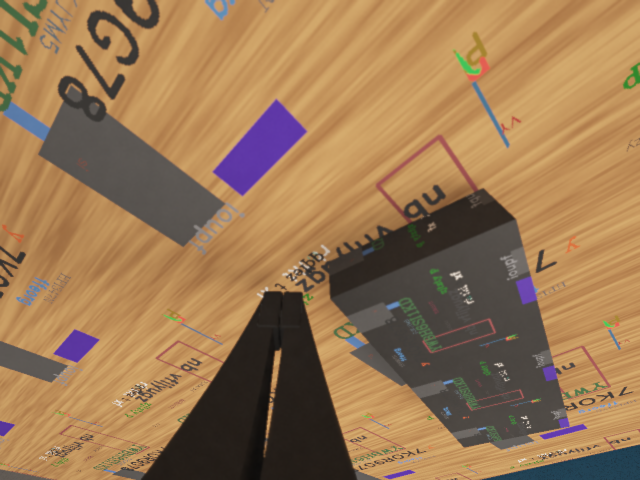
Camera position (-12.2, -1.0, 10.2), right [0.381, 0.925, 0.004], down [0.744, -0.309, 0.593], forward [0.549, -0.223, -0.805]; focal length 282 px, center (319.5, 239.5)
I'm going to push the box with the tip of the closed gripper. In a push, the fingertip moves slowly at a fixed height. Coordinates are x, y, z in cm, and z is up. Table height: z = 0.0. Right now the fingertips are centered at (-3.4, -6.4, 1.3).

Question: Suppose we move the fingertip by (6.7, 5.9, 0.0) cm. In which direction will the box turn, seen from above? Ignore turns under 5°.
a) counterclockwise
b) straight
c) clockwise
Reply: c
